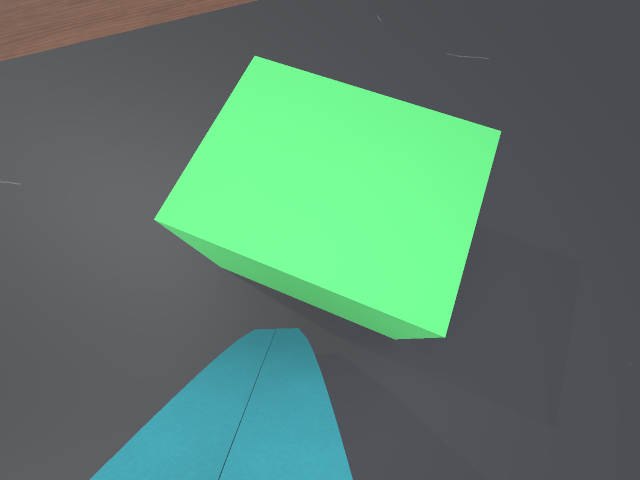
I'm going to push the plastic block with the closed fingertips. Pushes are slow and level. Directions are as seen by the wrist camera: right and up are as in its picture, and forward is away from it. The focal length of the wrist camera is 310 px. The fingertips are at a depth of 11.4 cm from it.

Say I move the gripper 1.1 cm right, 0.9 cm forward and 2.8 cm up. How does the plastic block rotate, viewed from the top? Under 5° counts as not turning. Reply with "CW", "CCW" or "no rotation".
no rotation

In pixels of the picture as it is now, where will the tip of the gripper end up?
(309, 270)

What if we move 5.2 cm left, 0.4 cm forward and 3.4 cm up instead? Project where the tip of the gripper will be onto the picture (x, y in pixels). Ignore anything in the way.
(143, 255)
